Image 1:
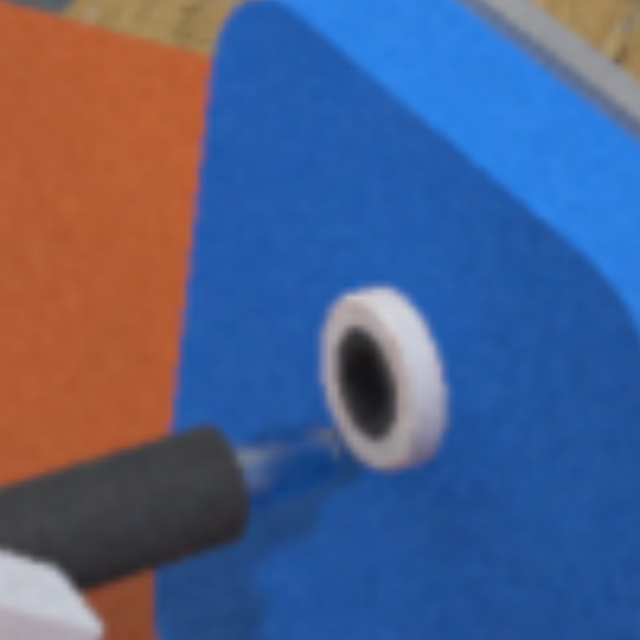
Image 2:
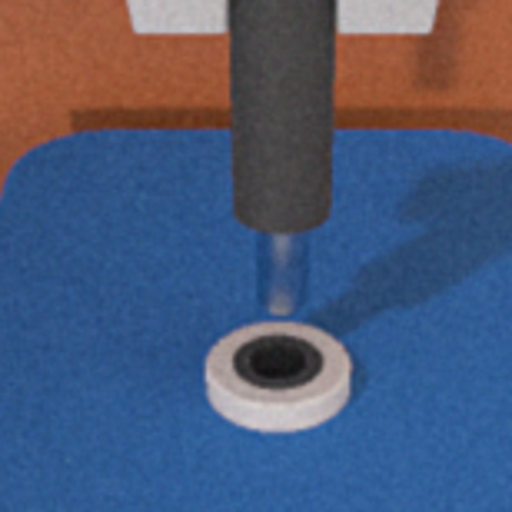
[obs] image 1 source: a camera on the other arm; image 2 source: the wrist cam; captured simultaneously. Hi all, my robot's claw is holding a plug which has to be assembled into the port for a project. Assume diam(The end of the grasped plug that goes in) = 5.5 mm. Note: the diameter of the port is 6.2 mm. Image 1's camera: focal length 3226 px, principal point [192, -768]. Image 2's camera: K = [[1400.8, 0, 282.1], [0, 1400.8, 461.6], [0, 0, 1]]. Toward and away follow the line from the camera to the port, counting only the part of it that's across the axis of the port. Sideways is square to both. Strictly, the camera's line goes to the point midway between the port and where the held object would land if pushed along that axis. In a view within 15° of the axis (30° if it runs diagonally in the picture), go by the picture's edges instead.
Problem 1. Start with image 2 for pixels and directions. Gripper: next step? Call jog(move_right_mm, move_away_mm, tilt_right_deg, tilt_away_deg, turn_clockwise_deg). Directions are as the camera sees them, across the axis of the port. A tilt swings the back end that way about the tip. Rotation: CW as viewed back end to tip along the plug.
jog(-0.4, -5.9, 0, -3, 0)
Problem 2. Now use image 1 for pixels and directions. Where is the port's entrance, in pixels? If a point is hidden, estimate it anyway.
[366, 383]
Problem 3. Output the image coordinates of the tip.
[326, 448]
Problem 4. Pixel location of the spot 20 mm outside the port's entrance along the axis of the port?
[169, 434]
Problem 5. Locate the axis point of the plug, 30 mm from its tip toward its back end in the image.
[22, 545]
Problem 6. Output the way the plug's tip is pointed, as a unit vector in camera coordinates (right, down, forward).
[0.86, -0.08, 0.50]
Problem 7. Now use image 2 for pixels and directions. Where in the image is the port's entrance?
[278, 361]
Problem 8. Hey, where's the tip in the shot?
[281, 304]
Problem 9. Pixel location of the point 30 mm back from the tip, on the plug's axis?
[282, 25]
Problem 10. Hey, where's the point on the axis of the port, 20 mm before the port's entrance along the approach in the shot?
[277, 191]
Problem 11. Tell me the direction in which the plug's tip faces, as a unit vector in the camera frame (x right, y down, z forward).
[0.00, 0.79, 0.62]
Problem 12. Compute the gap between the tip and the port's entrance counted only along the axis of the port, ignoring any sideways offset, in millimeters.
3 mm
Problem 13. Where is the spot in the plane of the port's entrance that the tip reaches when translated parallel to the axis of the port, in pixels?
[281, 328]
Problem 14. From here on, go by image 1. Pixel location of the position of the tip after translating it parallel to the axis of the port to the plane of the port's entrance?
[356, 440]
